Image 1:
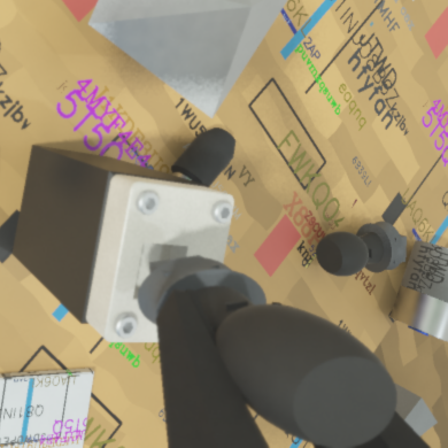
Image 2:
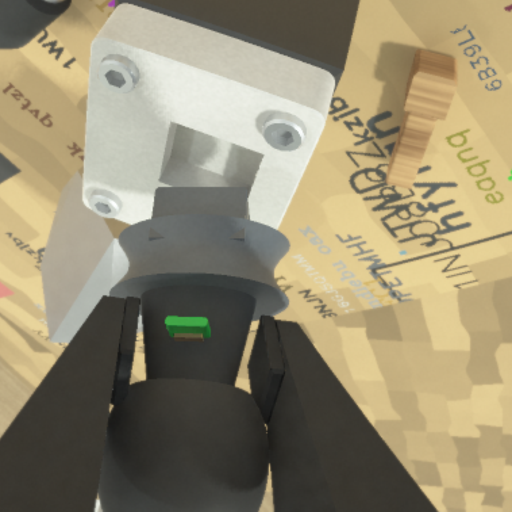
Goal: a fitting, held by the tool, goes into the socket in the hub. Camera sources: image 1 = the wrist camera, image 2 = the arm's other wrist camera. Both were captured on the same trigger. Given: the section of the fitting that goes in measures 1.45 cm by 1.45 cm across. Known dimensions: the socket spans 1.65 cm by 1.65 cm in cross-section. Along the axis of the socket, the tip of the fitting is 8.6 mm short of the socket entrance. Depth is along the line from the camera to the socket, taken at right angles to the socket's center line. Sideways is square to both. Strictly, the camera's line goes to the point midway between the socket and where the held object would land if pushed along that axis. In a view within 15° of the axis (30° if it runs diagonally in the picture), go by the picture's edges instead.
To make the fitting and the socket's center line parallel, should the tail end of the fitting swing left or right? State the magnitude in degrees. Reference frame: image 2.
left, 14.0°
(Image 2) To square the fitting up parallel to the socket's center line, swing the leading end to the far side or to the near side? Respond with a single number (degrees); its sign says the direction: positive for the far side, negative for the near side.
2.5
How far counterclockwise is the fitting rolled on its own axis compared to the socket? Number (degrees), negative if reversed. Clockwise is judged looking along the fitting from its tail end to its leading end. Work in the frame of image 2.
15.9
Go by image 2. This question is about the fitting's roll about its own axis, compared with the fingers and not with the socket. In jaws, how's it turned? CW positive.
-15.9°
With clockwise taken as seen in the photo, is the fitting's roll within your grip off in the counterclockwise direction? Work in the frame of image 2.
Yes
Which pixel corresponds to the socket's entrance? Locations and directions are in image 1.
(161, 272)
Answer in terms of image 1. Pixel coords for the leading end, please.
(176, 284)
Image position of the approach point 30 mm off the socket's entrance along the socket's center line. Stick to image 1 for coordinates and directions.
(250, 326)
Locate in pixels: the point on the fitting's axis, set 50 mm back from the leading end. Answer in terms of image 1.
(336, 395)
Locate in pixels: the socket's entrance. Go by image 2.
(208, 168)
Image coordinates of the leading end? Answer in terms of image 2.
(206, 210)
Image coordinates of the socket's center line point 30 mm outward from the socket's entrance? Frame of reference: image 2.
(148, 312)
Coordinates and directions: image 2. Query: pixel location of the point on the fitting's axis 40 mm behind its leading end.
(183, 451)
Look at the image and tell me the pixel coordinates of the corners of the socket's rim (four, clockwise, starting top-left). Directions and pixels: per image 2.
(170, 121), (264, 154), (242, 212), (158, 181)
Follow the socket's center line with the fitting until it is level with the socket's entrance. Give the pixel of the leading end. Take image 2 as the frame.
(220, 173)
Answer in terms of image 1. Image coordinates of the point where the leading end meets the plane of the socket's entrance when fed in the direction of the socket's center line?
(154, 271)
